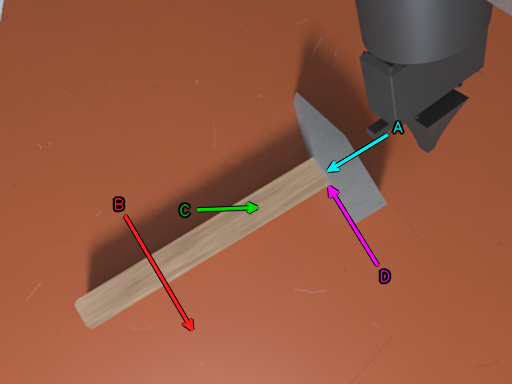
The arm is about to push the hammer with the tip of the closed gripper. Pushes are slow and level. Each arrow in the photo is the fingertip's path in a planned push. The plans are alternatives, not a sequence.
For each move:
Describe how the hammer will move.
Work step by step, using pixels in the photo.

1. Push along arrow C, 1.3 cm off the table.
Center of mass: [322, 175]
Path: [198, 209] to [256, 207]
Looking along the push, its line passes 2.3 cm right of the center of mass.
Pushing on the right turns it counterclockwise.
Answer: It slides, and turns counterclockwise by about 10° (seen from above).

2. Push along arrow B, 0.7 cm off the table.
Center of mass: [322, 175]
Path: [125, 216] to [191, 328]
Looking along the push, its line passes 14.9 cm right of the center of mass.
Pushing on the right turns it counterclockwise.
Answer: It slides, and turns counterclockwise by about 25° (seen from above).
